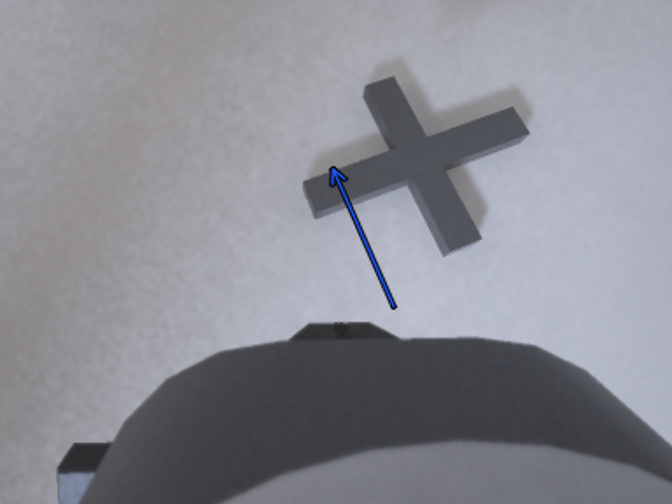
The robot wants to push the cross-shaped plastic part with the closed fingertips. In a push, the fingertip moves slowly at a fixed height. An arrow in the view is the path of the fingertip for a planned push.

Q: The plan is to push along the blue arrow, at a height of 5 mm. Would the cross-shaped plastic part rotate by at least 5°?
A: Yes.
